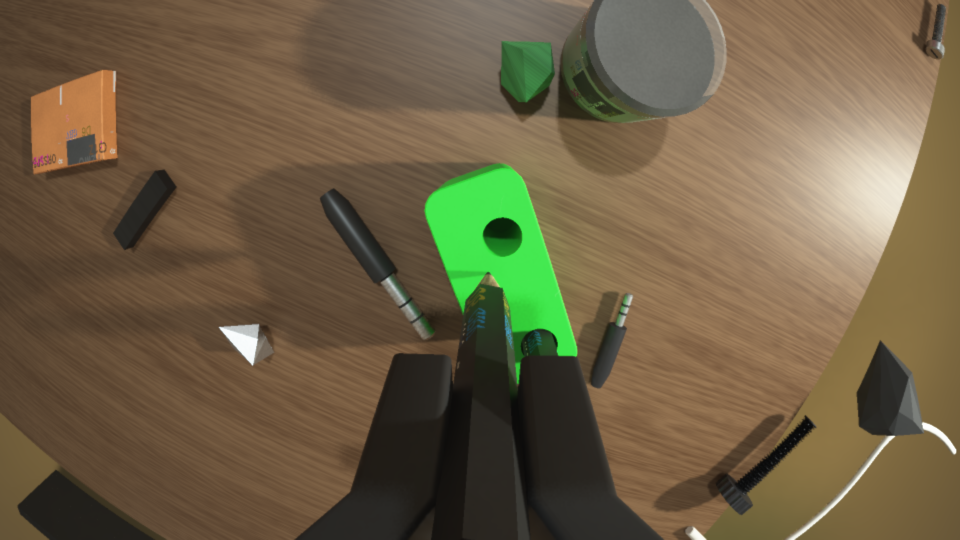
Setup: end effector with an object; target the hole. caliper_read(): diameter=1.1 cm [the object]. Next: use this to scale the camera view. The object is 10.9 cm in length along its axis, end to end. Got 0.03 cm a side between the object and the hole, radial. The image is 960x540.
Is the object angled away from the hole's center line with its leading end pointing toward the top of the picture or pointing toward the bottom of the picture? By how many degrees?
Up, 2 degrees

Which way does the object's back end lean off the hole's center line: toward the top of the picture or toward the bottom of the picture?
Down

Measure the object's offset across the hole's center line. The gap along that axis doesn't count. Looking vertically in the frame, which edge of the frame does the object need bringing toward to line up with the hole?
The top edge

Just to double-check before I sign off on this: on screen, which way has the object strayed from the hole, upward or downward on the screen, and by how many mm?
Downward, 10.7 mm

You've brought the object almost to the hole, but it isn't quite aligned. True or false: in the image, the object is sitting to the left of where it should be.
True

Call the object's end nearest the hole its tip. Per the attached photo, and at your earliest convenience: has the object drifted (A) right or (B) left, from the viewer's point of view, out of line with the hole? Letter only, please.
B

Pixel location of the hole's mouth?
(502, 237)

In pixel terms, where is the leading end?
(488, 273)

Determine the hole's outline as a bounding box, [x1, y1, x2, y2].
[482, 217, 522, 256]

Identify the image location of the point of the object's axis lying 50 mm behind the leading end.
(486, 353)

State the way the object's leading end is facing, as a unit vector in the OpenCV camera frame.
[0.02, -0.30, 0.95]

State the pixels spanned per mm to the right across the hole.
3.5

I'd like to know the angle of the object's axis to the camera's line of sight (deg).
18 degrees

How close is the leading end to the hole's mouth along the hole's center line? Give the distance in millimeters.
Can't tell exactly from nearly end-on: roughly 0 to 11 mm. A side view would settle it.

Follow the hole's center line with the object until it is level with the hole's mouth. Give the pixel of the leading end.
(488, 273)

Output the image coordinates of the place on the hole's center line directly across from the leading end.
(502, 237)
